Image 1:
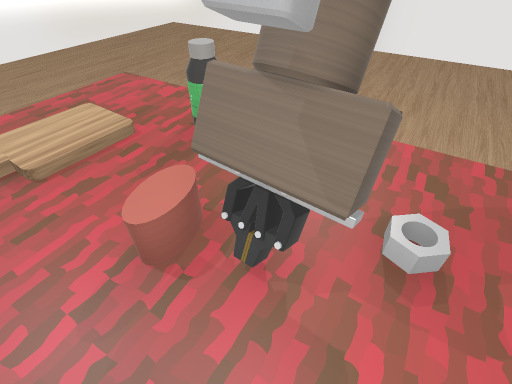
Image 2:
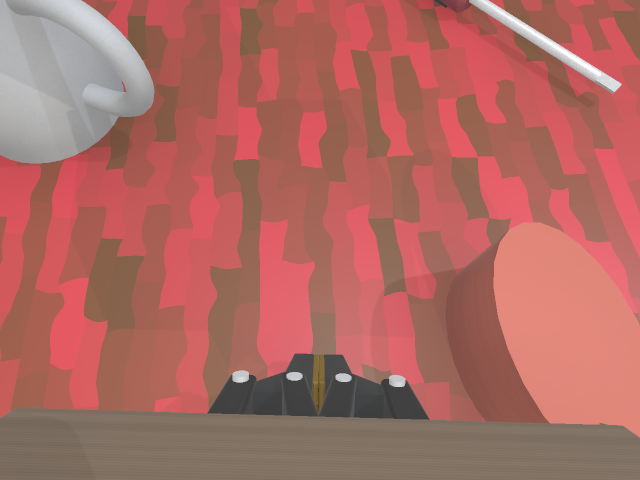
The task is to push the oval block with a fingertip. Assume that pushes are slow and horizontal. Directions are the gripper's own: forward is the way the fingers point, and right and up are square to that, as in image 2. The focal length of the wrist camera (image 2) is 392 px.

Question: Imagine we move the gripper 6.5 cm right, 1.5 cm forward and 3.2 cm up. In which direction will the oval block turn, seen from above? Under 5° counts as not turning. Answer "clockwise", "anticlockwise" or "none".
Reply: clockwise

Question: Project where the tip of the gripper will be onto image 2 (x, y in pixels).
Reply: [491, 289]

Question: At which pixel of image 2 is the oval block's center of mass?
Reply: [532, 344]
